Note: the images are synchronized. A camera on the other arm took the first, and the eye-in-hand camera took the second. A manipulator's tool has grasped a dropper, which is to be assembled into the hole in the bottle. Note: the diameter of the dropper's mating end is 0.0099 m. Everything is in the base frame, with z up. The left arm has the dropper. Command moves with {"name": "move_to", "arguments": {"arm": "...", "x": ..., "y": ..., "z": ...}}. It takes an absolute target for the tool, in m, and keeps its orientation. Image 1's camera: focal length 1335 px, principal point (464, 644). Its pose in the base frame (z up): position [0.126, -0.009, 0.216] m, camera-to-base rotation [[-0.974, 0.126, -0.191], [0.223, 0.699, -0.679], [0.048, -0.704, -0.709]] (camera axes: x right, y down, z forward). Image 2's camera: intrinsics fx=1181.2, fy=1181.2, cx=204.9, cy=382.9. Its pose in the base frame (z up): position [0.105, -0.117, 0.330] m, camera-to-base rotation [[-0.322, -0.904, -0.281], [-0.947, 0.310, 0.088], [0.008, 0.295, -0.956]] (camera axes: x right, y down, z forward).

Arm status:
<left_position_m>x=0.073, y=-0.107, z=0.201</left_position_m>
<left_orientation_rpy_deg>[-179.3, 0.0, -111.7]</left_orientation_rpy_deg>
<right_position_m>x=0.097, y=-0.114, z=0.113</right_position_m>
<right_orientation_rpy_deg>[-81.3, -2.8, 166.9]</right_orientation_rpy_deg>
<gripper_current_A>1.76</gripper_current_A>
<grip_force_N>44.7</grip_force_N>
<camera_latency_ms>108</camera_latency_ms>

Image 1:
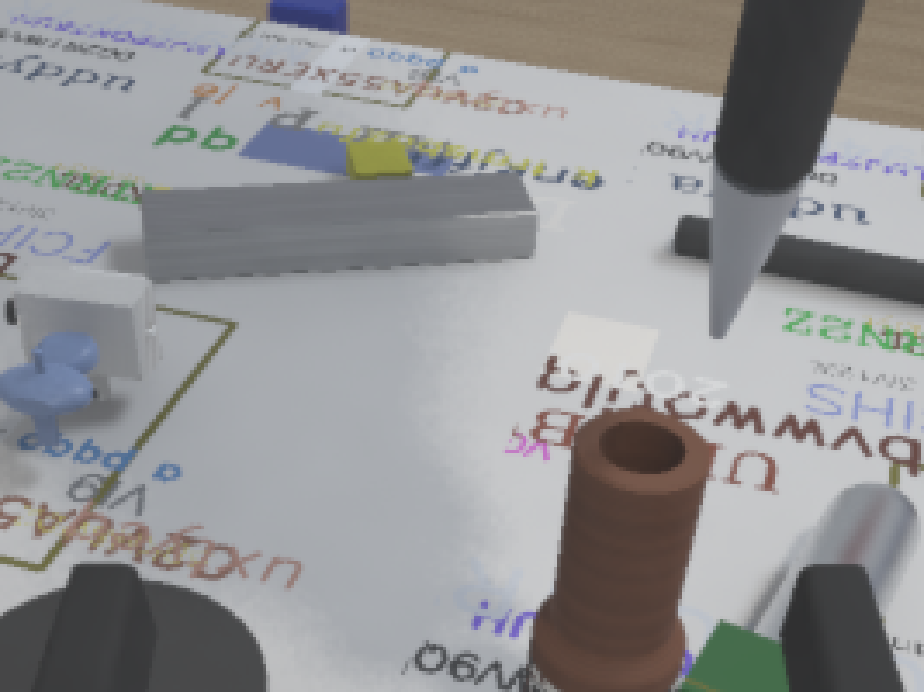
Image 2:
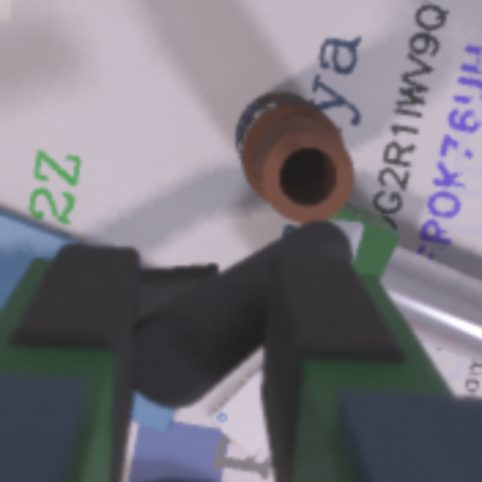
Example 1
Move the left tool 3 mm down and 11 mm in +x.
{"name": "move_to", "arguments": {"arm": "left", "x": 0.084, "y": -0.107, "z": 0.198}}
